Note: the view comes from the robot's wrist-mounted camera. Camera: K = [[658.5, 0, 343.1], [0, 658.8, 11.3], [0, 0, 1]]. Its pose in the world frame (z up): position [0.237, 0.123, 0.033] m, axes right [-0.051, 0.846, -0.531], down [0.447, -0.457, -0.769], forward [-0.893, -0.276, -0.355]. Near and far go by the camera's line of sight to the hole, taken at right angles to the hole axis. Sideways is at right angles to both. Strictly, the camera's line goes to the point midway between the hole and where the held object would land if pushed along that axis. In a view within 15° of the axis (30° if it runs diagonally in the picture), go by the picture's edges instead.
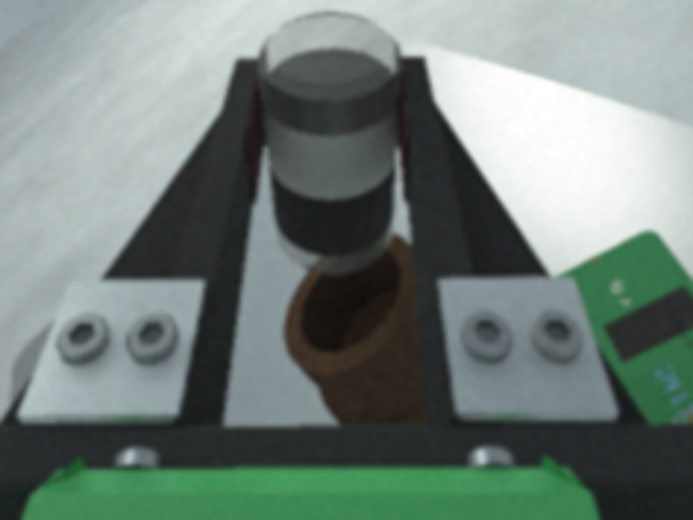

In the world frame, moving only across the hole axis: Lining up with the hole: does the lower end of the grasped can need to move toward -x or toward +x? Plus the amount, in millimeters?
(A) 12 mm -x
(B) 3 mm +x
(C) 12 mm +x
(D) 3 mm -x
B
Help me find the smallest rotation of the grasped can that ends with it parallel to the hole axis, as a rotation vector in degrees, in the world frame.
[32, -6, 0]
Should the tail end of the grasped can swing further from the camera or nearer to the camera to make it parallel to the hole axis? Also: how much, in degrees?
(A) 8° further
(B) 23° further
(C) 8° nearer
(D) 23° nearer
B
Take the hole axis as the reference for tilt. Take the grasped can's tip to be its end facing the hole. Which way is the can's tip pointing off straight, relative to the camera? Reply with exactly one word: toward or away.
away
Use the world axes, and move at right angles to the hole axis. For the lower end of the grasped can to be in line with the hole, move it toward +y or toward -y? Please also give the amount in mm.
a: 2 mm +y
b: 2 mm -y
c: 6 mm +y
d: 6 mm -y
d
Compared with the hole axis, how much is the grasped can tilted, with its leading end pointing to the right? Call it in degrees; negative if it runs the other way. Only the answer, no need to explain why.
-23
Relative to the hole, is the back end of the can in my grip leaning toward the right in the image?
Yes
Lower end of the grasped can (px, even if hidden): (334, 228)
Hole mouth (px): (349, 296)
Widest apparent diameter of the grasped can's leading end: 99 px
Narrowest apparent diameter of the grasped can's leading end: 81 px
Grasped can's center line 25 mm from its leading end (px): (332, 147)
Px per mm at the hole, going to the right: 4.5
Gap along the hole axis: 17 mm
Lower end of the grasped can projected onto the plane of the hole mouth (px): (372, 275)
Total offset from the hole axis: 7 mm
